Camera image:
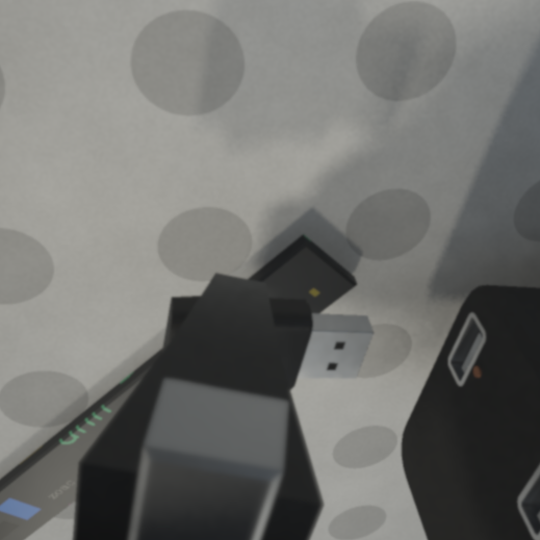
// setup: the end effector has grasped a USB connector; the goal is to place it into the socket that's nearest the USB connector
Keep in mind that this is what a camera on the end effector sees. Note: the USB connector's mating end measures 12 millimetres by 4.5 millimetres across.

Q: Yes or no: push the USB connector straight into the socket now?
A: Yes. It's lined up and straight, so guide it straight in.
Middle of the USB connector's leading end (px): x=362, y=347
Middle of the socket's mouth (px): x=466, y=349
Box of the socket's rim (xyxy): [449, 315, 484, 382]
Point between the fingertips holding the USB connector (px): x=226, y=338
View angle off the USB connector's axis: 67.9 deg
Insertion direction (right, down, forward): [0.95, 0.10, 0.29]
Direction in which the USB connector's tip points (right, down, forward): [0.95, 0.10, 0.28]
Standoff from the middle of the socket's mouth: 21.9 mm
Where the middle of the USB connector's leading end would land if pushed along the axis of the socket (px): x=466, y=349
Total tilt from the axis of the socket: 0.2 deg
